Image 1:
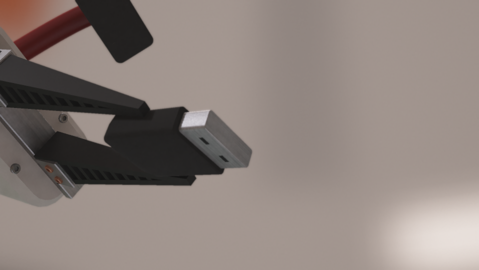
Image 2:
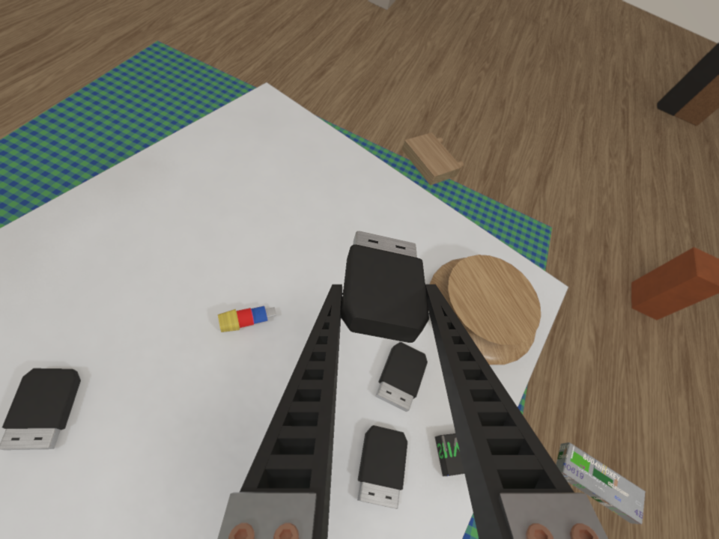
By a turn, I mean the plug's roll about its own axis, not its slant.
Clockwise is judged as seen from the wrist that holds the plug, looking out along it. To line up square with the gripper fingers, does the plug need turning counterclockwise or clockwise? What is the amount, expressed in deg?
Counterclockwise, 14°
